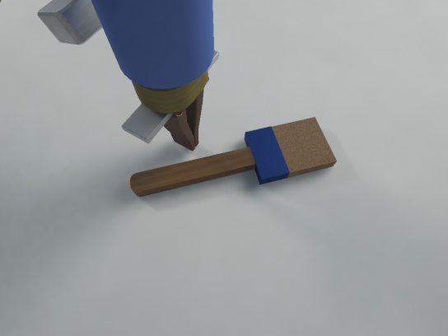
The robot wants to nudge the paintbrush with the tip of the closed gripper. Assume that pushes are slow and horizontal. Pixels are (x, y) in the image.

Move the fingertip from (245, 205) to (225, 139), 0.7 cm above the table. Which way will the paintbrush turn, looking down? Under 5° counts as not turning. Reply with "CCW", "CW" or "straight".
CW
